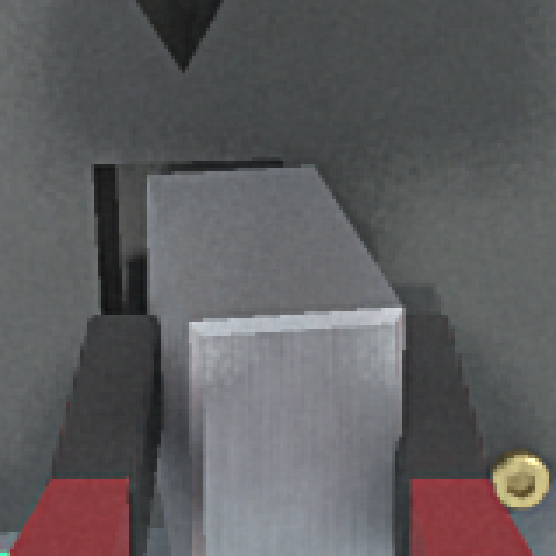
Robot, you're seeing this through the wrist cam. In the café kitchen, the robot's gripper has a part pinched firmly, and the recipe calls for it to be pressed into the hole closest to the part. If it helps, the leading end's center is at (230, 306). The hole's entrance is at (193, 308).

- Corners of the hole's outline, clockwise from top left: (92, 164), (282, 159), (291, 448), (108, 452)
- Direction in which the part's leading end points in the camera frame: [-0.15, -0.17, 0.97]
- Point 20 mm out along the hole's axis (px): (184, 390)
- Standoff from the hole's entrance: 2.8 mm
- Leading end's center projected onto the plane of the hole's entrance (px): (231, 296)
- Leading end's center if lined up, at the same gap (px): (192, 319)
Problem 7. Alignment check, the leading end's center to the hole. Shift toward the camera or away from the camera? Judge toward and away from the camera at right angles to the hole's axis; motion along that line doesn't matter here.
Away
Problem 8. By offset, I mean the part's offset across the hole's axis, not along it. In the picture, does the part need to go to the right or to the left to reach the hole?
It needs to go to the left.
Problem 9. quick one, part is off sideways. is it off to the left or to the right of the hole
to the right
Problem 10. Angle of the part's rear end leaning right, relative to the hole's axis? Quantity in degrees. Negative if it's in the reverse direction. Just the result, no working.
9
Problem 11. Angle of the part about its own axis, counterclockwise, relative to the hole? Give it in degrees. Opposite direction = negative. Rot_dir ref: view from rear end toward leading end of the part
-2
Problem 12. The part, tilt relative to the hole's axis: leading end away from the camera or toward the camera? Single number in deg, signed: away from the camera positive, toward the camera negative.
2
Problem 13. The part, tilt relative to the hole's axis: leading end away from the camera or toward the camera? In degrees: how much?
Away, 2 deg
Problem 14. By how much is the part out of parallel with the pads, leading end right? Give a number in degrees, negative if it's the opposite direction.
-9
